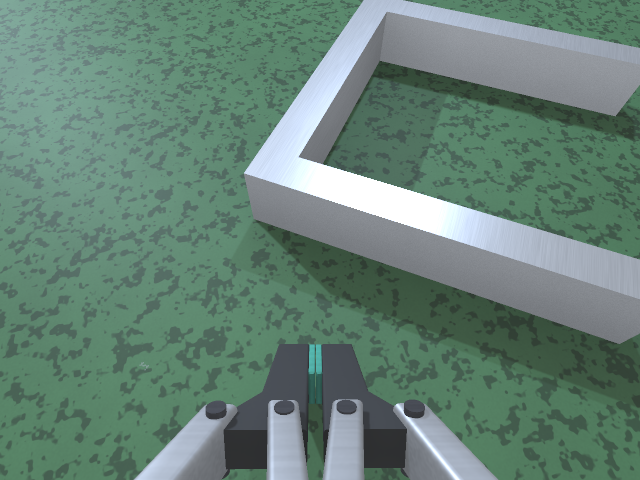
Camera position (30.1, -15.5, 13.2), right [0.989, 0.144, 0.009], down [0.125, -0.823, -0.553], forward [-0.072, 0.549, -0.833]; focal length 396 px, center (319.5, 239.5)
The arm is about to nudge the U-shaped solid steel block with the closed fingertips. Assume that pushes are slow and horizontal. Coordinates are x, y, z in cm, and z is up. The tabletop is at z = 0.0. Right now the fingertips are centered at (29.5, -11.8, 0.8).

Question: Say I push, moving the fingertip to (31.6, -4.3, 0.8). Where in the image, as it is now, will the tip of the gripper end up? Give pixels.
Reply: (394, 187)

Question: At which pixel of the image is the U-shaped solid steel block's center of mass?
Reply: (425, 118)

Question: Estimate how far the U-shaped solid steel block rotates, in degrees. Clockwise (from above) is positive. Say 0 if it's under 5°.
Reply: 0
